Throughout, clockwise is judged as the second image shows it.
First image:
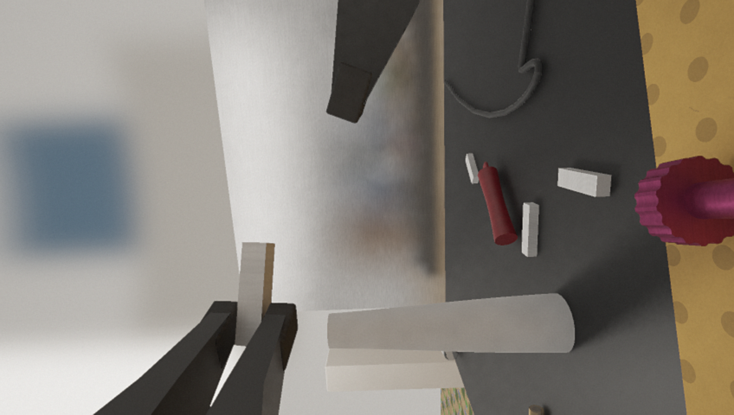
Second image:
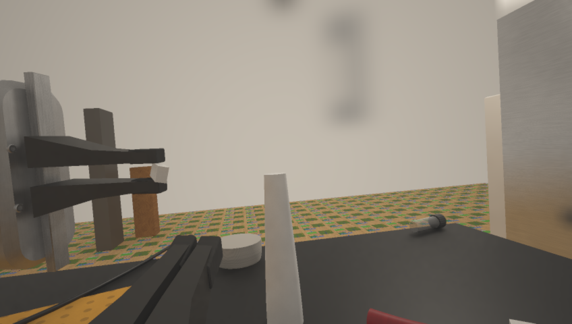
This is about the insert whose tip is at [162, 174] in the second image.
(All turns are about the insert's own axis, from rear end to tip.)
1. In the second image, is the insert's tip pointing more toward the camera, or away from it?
toward
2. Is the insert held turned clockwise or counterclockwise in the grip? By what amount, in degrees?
clockwise, 13.6°
